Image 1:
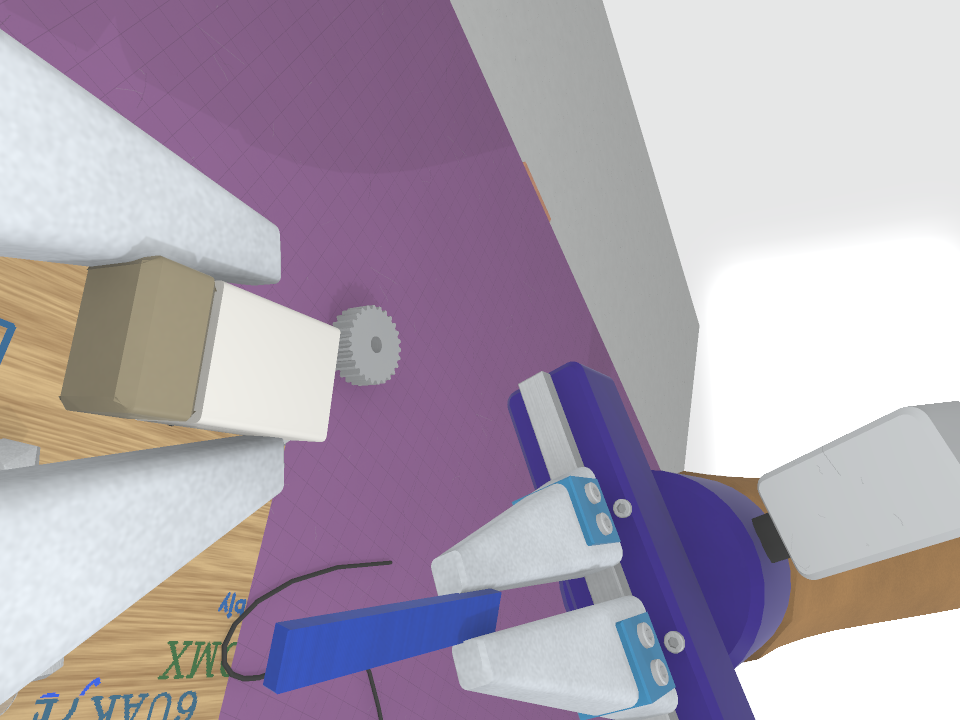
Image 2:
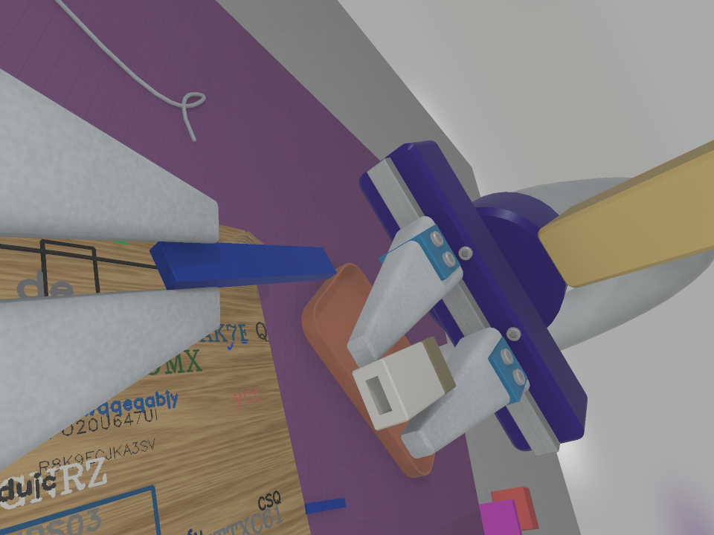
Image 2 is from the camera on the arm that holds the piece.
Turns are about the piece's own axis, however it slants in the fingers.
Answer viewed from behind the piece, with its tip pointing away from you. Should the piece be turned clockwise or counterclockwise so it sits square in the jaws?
clockwise
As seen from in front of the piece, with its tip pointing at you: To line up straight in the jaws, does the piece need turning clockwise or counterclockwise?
counterclockwise
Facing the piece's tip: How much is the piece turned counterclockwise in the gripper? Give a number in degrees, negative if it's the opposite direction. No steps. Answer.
-32
